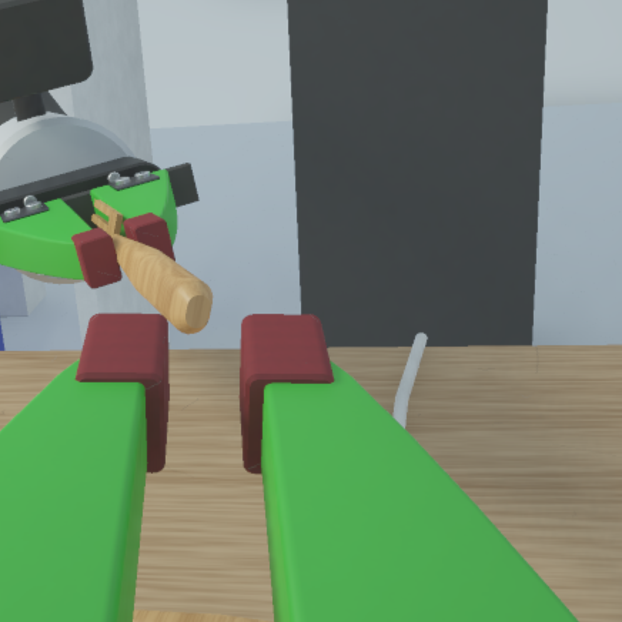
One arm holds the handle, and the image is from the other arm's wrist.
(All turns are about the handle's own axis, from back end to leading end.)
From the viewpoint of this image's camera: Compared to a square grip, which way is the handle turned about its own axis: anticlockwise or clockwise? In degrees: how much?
24.7 degrees clockwise
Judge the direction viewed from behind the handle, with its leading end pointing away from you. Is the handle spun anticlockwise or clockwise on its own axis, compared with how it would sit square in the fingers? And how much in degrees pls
24.7 degrees anticlockwise
